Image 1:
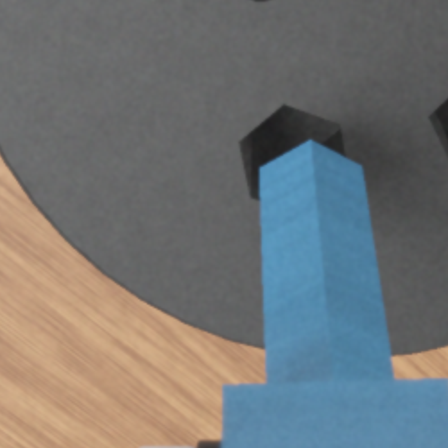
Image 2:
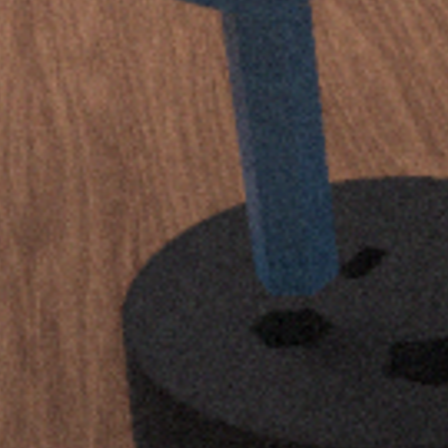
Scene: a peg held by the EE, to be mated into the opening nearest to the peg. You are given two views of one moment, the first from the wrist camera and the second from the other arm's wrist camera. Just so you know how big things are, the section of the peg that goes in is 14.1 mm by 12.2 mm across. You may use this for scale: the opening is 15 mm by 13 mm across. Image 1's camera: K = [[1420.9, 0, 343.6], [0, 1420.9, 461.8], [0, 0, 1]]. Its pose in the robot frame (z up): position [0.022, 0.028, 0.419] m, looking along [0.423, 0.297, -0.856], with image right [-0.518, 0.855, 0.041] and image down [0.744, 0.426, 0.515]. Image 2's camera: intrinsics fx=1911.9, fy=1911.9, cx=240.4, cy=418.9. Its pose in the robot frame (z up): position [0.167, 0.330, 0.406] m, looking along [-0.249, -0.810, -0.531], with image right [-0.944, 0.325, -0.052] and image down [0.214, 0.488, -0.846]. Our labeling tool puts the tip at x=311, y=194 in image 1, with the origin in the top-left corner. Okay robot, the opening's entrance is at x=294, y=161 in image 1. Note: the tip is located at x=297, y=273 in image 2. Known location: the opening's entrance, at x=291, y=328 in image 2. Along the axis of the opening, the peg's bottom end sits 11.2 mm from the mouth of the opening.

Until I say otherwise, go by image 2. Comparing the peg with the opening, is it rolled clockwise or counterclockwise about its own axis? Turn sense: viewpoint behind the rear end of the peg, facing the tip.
Clockwise
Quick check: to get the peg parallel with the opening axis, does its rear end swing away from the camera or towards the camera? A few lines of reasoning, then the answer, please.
If it were straight, the peg would be seen about 62° from end-on
It's seen about 56° from end-on
Its rear end leans 62 - 56 = 6° towards the camera, so its tip points away from the camera
Answer: Away
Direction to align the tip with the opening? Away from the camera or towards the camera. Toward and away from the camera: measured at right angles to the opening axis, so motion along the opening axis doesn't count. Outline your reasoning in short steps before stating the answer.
Image 2: tip at x=297, y=273, opening at x=291, y=328
Image 1: tip at x=311, y=194, opening at x=294, y=161
Let g be the gap along the axis, d the offset away from image 2's camera, and s the offset to the right in image 2
s ≈ 1.3 mm
In image 2 it looks 9.1 mm out along the axis: 0.87 g + 0.49 d = 9.1
In image 1 it looks 3.9 mm out along the axis: 0.33 g - 0.74 d - 0.59 s = 3.9
Solving: g = 11.2 mm, d = -1.3 mm
Answer: Away
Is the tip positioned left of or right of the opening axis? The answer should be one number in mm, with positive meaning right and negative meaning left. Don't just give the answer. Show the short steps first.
Tip at x=297, y=273, opening at x=291, y=328
Gap along the axis ≈ 11.2 mm
Pushed straight in, it lands at x=299, y=331
Its miss has a component of 7.5 px right
Scale that way ≈ 5.84 px/mm
Offset = 7.5 / 5.84 = 1.3 mm
Answer: 1.3
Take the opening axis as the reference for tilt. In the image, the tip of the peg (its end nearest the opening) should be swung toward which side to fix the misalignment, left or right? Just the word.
left
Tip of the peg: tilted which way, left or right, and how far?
4° to the right
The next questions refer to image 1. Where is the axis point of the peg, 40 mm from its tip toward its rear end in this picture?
x=328, y=385
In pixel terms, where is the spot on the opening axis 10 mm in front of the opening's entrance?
x=295, y=189
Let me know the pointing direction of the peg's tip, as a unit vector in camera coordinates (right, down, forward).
[-0.06, -0.62, 0.78]
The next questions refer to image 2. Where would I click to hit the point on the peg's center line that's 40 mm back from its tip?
x=271, y=60
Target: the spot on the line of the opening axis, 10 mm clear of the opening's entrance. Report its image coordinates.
x=289, y=276
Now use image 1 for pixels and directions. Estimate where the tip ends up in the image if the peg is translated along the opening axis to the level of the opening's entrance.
x=309, y=162
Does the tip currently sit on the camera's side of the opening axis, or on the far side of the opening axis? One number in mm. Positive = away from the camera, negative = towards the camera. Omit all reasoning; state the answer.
0.3
